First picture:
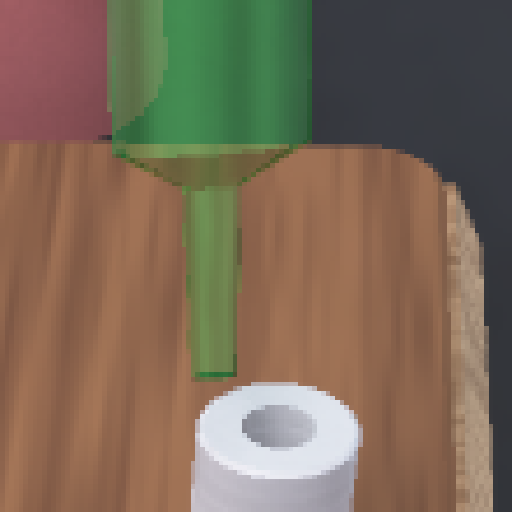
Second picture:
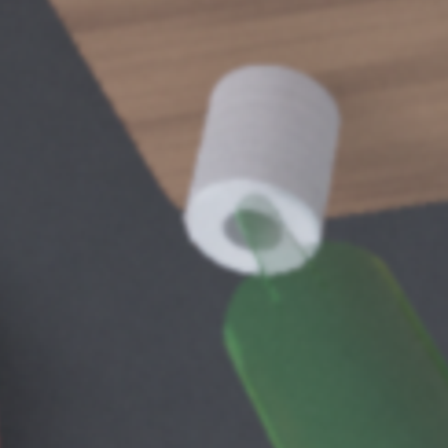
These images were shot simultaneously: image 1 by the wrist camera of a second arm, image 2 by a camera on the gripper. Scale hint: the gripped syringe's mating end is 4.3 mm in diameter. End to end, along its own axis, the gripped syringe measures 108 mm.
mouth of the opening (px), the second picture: (252, 231)
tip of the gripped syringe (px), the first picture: (213, 375)
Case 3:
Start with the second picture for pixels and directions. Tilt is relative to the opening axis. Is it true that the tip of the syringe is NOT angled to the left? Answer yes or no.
no
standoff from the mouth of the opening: 2.7 mm
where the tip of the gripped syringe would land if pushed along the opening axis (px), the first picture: (211, 403)
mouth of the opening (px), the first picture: (278, 426)
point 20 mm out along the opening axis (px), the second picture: (219, 401)
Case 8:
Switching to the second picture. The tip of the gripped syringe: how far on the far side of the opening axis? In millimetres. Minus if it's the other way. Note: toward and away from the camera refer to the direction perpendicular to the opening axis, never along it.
-5.7
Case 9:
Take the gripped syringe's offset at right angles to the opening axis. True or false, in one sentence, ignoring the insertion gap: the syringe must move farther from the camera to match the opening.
True, it must move farther from the camera.
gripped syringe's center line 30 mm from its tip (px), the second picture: (361, 405)
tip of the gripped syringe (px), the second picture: (254, 209)
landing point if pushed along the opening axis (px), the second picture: (258, 187)
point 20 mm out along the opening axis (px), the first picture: (303, 207)
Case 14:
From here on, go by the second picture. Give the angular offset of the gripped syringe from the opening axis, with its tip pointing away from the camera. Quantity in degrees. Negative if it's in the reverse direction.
19
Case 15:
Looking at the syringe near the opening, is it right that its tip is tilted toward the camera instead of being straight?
No
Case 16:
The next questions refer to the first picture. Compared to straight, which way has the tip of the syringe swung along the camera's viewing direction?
Toward the camera
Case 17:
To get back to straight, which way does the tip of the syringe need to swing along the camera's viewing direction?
Away from the camera
